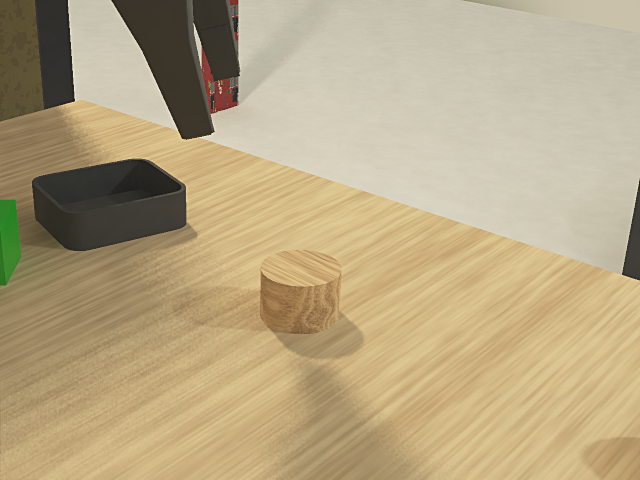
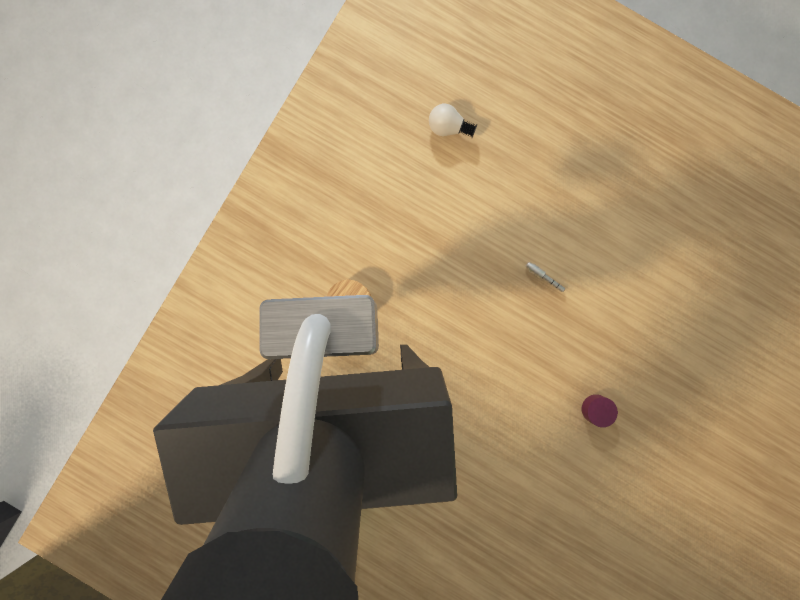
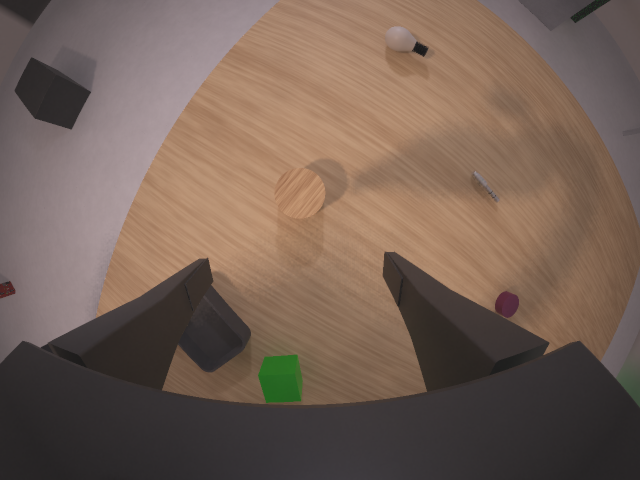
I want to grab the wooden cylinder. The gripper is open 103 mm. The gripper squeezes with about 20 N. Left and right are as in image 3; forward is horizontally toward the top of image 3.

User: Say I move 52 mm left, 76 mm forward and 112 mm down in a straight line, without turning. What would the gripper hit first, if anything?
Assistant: The wooden cylinder
